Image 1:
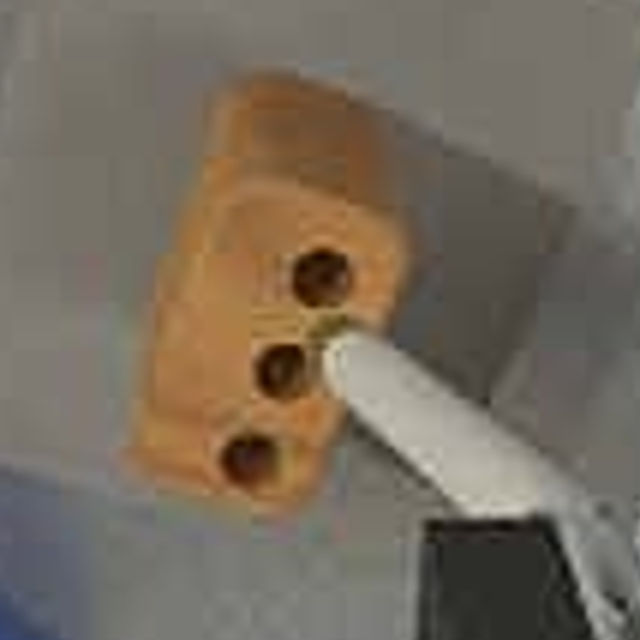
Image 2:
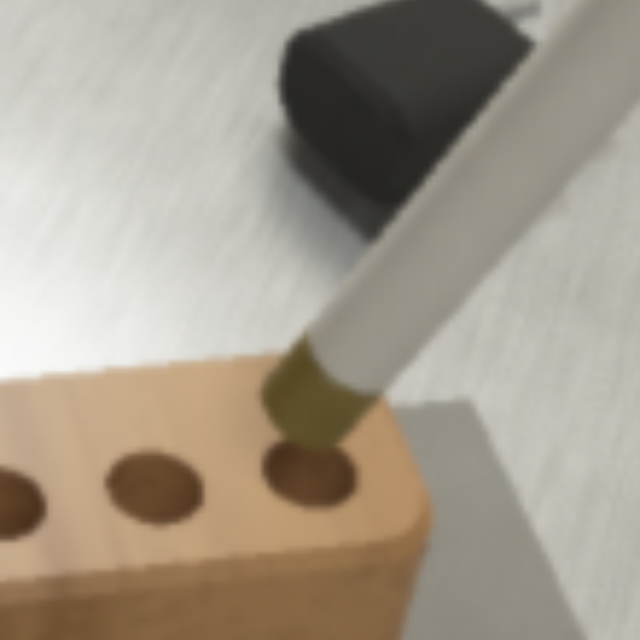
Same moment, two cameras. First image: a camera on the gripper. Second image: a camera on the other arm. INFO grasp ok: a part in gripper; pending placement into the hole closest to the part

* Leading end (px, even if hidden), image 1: (334, 346)
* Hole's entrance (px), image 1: (323, 279)
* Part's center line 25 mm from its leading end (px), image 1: (384, 386)
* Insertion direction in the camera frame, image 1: [0.01, -0.65, 0.76]
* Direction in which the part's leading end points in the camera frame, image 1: [-0.23, -0.43, 0.87]
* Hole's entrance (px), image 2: (309, 472)
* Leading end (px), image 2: (299, 414)
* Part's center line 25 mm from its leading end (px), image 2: (421, 270)
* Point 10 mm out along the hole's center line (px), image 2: (324, 409)
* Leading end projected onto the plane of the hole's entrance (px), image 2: (280, 497)
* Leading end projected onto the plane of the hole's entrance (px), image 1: (332, 309)
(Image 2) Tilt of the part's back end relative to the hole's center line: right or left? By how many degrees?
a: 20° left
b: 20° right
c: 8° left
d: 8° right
b
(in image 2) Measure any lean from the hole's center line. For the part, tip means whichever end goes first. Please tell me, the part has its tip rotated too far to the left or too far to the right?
Too far to the left.
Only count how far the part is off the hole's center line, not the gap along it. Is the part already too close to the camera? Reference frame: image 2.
Yes
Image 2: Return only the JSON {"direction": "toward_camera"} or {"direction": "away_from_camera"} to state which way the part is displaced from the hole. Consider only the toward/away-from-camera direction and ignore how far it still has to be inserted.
{"direction": "toward_camera"}
